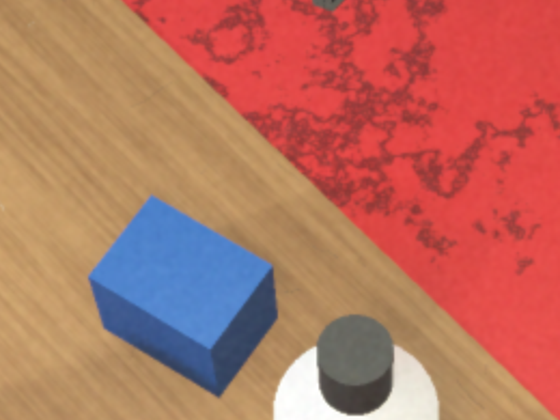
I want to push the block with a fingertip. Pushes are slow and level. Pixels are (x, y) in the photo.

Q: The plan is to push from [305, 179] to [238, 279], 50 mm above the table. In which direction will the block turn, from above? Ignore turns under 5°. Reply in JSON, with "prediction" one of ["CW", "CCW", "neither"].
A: {"prediction": "CW"}
